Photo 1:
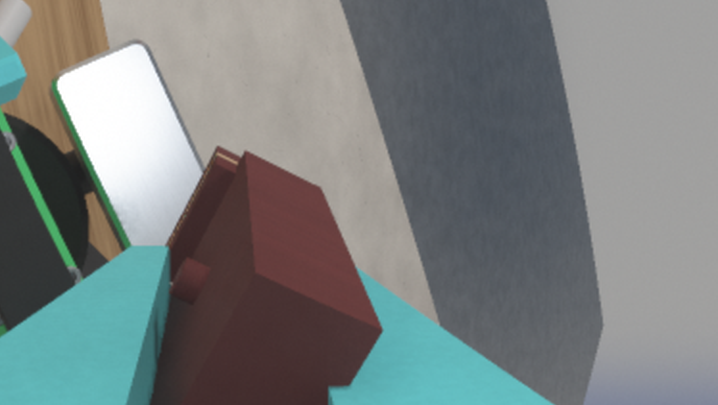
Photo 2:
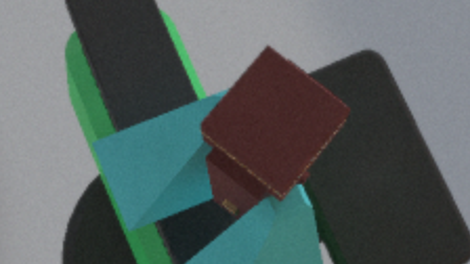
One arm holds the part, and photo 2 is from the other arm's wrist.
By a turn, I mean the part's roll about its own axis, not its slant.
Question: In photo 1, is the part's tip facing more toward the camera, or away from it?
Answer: away
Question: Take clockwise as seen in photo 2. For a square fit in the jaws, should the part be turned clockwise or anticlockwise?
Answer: clockwise
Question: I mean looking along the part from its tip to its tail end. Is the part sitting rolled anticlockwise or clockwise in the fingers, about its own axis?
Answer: anticlockwise
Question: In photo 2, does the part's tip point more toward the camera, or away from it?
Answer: toward
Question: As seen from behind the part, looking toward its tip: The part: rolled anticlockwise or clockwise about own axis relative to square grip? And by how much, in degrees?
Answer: clockwise, 27°
